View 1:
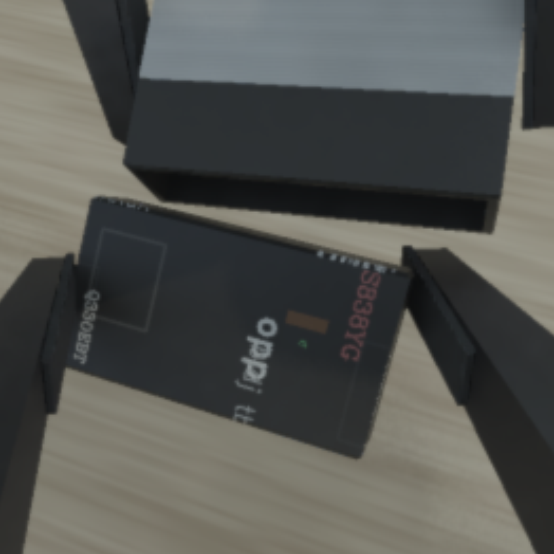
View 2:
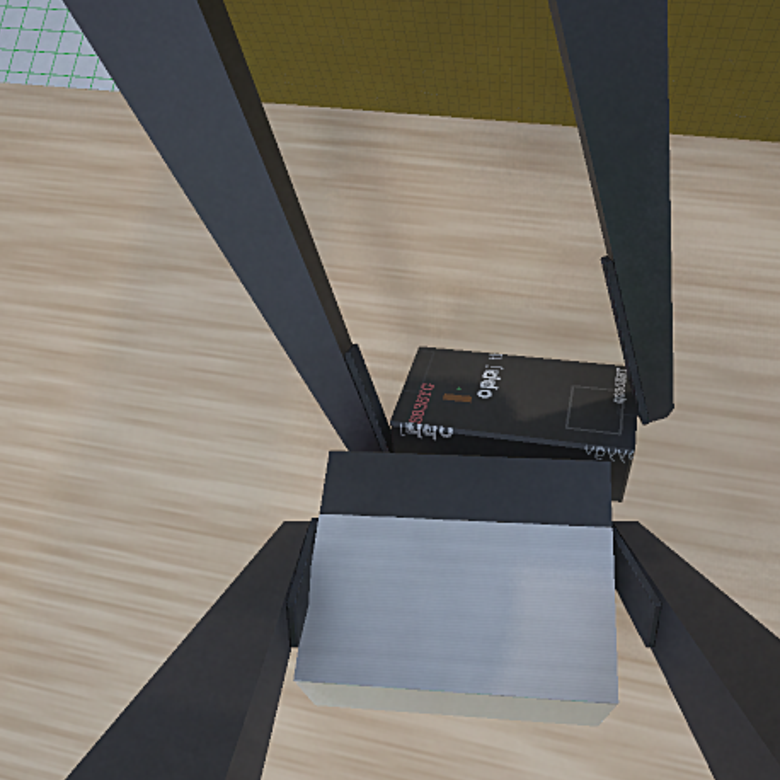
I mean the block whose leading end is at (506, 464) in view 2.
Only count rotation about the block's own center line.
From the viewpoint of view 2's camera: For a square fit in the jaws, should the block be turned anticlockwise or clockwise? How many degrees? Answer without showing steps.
18.5° anticlockwise
